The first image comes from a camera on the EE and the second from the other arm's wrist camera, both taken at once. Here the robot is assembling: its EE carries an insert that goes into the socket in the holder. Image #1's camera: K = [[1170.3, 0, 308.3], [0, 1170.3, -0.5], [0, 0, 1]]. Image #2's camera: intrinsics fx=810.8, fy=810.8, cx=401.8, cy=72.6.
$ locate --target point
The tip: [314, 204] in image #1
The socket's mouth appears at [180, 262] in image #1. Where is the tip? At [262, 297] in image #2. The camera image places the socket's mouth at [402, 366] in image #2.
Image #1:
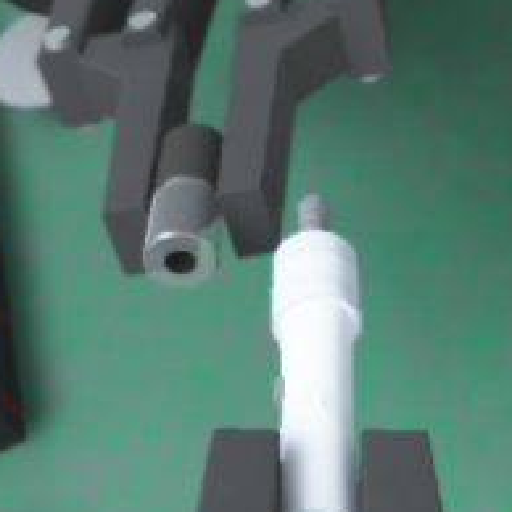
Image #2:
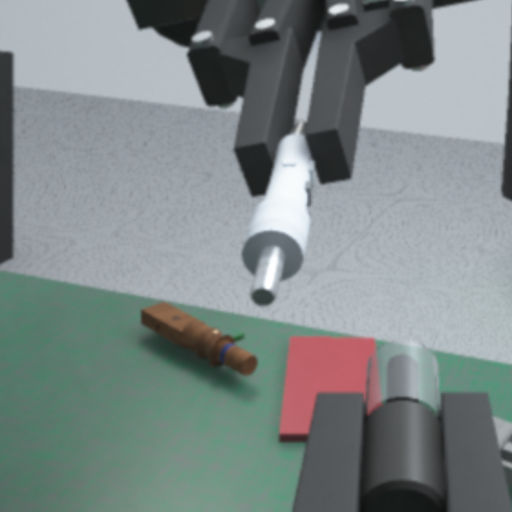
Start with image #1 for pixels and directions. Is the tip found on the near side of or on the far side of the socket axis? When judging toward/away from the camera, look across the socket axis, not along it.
near side

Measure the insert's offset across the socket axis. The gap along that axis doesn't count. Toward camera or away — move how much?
14.3 mm away from the camera.

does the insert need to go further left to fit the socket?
yes

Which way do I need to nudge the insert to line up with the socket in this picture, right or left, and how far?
Left, 16.2 mm
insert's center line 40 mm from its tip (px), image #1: [319, 493]
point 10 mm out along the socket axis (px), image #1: [172, 320]
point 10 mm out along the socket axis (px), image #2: [402, 319]
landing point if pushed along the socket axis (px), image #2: [258, 313]
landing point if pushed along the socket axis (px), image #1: [314, 185]

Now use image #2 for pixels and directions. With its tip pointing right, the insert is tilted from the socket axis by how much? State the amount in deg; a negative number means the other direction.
0.5
